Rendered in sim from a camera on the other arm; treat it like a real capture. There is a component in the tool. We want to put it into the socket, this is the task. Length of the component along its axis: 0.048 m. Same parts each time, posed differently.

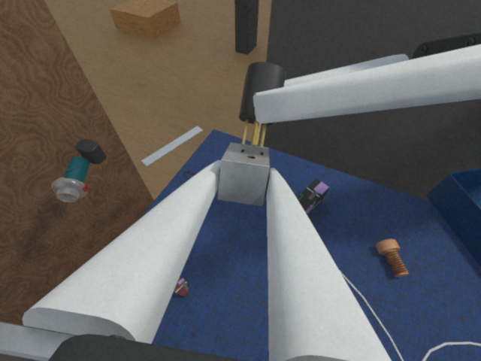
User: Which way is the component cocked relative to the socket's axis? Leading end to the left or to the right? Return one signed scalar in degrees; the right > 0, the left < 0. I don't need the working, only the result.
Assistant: -1
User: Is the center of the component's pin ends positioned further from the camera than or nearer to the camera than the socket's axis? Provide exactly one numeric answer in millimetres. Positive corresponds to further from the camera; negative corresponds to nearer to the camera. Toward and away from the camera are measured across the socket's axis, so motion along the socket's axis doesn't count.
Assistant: 9.0
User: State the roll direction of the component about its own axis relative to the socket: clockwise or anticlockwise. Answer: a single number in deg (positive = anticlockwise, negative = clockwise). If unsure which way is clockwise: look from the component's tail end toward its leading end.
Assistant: 8
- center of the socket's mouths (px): (251,154)

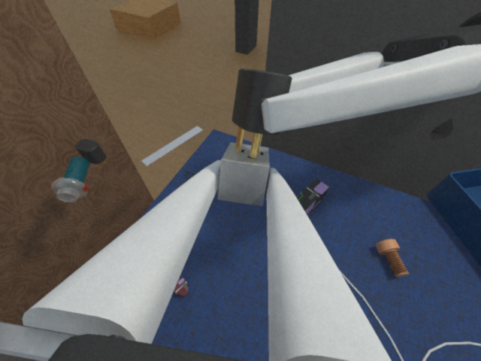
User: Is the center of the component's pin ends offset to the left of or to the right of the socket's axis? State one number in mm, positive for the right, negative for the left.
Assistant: -1.4
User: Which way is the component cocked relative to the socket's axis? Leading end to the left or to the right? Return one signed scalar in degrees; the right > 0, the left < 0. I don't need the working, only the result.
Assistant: -2
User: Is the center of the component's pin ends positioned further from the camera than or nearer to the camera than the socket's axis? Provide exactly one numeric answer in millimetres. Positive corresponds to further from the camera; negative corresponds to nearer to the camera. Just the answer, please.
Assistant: -1.2
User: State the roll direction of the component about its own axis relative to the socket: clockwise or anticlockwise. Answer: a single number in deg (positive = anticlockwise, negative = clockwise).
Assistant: 25
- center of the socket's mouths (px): (251,154)

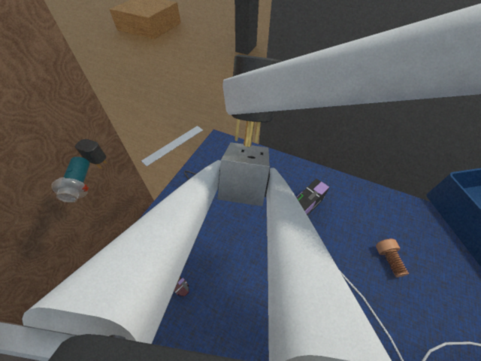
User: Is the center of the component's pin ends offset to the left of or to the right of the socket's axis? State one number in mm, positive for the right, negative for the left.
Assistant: -4.4
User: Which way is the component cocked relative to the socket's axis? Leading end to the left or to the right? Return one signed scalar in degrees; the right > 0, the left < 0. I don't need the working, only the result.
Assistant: 0
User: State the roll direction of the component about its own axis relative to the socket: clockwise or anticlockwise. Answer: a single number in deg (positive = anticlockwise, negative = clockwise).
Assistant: 10
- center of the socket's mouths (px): (251,154)

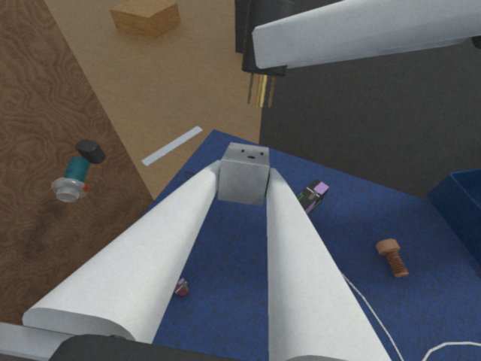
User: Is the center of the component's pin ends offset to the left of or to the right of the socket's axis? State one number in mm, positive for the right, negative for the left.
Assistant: 0.0
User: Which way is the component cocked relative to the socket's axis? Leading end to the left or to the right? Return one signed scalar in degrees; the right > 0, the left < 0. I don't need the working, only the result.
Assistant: 0
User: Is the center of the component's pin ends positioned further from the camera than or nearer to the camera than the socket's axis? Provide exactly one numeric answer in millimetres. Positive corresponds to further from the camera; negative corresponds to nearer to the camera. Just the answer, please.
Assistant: 0.0
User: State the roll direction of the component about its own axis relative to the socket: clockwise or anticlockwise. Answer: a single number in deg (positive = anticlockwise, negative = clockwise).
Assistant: 0
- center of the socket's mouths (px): (251,154)

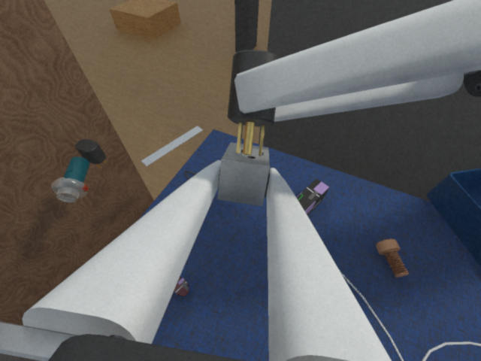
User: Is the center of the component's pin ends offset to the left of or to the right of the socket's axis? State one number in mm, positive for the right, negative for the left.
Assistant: -2.2
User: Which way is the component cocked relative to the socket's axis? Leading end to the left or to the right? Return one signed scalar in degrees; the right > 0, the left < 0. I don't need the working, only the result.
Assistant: 2
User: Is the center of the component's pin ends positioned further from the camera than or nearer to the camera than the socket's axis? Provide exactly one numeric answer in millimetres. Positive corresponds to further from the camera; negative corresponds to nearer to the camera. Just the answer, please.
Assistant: -19.8
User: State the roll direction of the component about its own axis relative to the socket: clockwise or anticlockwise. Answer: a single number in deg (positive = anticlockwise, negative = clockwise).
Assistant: -4
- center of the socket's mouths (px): (251,154)

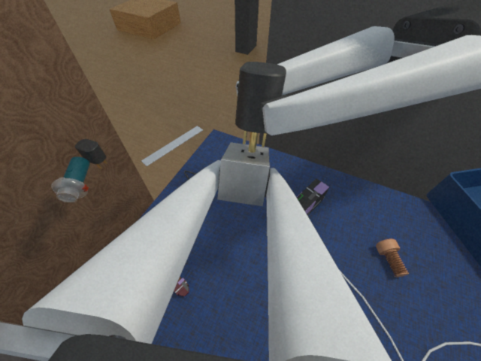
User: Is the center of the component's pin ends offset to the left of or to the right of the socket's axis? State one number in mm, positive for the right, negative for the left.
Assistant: 0.0
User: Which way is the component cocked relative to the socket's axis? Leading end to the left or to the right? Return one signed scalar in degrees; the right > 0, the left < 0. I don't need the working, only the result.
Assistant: 0
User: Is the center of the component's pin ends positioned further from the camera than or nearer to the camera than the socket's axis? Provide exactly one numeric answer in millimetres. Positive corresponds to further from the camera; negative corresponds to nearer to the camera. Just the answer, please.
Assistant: 4.5
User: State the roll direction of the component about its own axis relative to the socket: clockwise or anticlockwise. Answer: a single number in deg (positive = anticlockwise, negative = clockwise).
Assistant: -3
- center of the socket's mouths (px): (251,154)

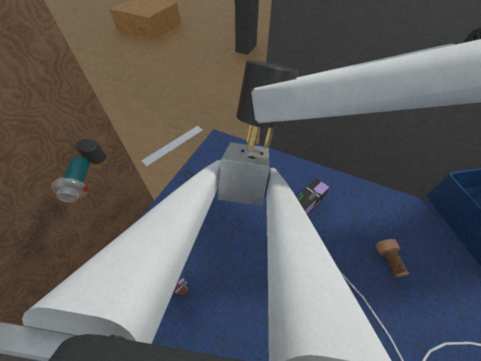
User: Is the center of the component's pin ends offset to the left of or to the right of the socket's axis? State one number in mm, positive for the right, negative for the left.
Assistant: 0.9
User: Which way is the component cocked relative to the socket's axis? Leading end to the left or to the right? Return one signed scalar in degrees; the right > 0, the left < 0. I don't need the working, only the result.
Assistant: -5
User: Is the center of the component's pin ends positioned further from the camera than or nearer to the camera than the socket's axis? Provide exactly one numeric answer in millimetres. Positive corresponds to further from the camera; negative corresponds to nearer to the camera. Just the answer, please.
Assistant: 3.4
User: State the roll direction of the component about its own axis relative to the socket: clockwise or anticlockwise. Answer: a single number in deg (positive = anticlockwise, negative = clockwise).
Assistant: -23
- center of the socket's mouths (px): (251,154)

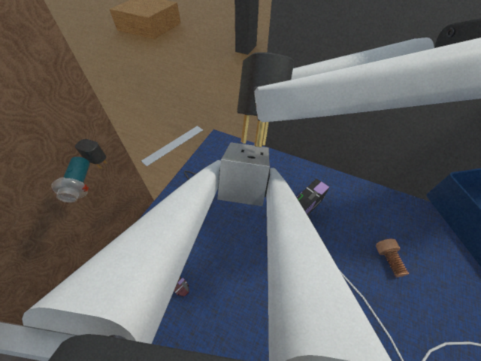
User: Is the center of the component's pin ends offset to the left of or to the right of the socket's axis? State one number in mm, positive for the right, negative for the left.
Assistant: 1.2
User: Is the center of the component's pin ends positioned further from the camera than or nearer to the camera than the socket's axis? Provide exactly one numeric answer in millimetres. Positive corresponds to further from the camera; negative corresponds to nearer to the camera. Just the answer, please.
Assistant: -2.8
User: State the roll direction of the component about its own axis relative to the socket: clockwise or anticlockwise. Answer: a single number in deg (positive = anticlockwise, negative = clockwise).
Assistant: 19
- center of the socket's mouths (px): (251,154)
